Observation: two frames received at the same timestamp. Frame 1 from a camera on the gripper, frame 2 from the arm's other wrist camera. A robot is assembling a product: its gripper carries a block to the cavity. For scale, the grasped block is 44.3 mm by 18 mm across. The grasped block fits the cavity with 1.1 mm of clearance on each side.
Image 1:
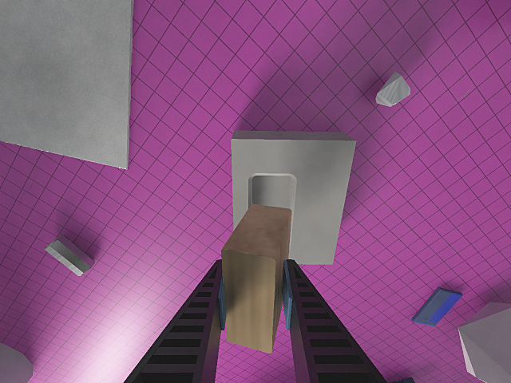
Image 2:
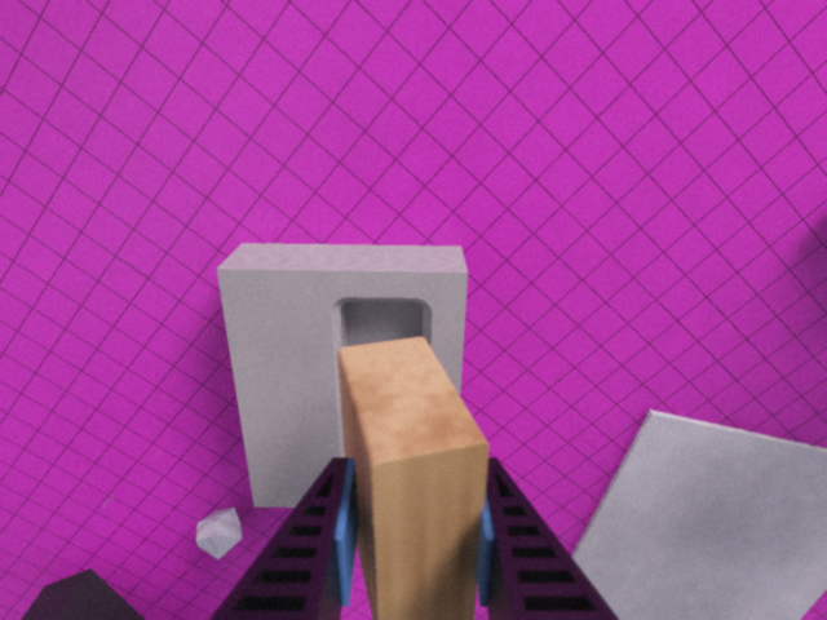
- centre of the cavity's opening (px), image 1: (270, 217)
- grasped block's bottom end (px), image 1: (269, 248)
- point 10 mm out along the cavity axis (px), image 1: (271, 227)
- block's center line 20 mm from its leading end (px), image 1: (258, 279)
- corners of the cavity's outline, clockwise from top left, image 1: (252, 176), (293, 177), (286, 252), (251, 251)
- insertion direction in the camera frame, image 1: [0.00, -0.43, 0.90]
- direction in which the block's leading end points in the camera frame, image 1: [0.27, -0.39, 0.88]
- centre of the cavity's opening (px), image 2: (382, 387)
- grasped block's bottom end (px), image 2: (384, 430)
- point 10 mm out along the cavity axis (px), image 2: (380, 410)
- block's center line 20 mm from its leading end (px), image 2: (408, 498)
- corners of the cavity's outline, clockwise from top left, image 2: (339, 304), (424, 305), (420, 458), (346, 457)
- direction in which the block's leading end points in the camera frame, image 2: [-0.27, -0.43, 0.86]
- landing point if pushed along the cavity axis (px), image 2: (389, 375)
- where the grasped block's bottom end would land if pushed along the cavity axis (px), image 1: (267, 223)
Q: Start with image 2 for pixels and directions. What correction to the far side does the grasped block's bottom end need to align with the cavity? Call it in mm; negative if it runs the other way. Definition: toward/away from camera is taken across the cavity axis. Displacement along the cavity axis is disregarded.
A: 3.6
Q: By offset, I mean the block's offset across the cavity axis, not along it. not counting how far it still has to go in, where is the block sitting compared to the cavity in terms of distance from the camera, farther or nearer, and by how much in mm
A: nearer, 3.6 mm
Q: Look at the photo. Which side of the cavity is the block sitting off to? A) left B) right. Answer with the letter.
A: B
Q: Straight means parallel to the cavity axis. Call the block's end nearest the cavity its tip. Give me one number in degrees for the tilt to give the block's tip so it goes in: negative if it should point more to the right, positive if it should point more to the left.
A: -16°
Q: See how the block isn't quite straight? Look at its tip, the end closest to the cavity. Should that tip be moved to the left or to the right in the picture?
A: Right
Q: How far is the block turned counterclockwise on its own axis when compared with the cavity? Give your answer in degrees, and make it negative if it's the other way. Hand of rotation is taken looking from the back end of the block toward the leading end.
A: 1
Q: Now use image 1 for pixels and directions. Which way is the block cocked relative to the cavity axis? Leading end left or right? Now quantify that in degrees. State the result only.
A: 16° right
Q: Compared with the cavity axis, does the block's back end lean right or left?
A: left
